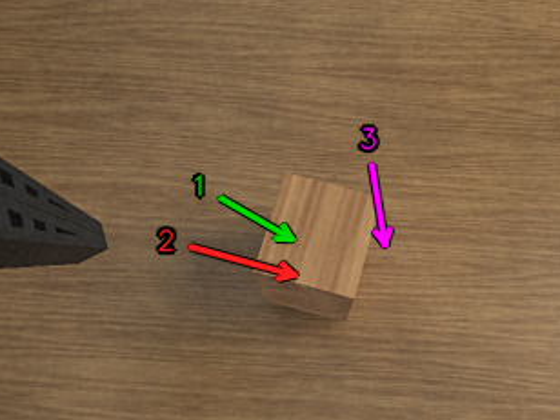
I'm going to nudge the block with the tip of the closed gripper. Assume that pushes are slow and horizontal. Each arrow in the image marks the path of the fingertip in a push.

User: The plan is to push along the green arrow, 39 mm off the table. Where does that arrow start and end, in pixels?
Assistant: From (221, 198) to (292, 239)

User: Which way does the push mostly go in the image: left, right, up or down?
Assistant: right

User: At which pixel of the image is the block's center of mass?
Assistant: (318, 253)

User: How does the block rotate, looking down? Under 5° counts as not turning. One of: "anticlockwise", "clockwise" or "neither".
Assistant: neither
